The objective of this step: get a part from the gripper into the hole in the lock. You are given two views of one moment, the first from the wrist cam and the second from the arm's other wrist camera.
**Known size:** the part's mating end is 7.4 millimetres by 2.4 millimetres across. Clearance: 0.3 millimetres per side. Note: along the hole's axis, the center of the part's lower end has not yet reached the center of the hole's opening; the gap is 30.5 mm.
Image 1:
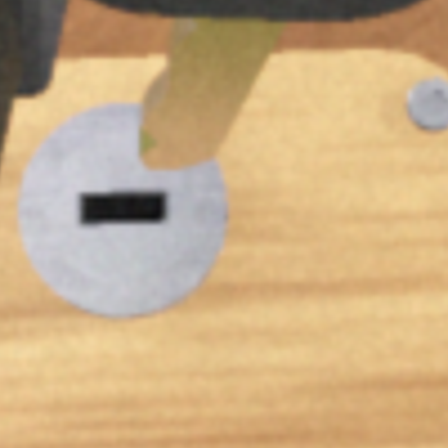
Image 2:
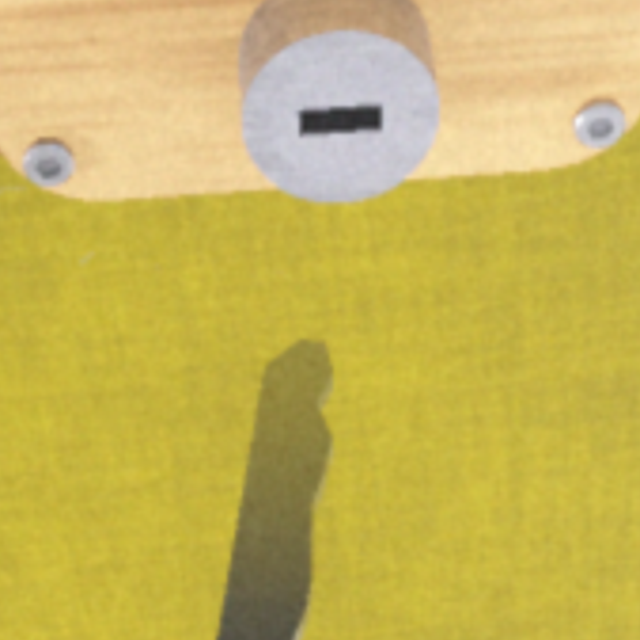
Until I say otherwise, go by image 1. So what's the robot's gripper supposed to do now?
Tilt the part's rear end 10° left and 14° down in the image, pivoting on its tip. Move the part 4.1 mm left and 1.7 mm down in the image. Then push it straight in.
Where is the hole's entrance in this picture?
(123, 207)
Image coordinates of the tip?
(161, 156)
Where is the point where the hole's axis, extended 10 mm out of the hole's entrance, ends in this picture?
(118, 198)
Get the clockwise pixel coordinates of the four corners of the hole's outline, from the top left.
(78, 192), (167, 189), (167, 222), (78, 225)
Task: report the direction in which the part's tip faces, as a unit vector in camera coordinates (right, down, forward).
[-0.21, 0.51, 0.83]
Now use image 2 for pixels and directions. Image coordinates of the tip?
(312, 348)
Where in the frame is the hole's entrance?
(340, 119)
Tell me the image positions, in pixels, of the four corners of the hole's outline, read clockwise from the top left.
(297, 109), (382, 103), (382, 130), (299, 136)
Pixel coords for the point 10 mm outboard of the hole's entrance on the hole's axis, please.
(346, 184)
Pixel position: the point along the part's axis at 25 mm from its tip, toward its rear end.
(270, 603)
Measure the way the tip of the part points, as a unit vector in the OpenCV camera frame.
[0.16, -0.90, 0.42]
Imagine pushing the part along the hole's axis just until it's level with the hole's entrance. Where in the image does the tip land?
(297, 137)
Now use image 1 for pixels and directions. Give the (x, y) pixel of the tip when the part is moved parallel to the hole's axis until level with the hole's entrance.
(168, 188)
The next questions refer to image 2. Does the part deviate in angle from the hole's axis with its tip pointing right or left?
right
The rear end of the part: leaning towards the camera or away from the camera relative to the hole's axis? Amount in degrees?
away, 14°
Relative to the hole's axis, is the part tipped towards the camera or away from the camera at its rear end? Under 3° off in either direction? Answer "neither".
away
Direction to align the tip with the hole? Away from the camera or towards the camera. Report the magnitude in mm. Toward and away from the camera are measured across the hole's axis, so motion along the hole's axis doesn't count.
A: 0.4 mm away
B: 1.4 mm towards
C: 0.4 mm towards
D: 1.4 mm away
B
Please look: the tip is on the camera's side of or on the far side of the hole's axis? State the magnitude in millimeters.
far side, 1.4 mm
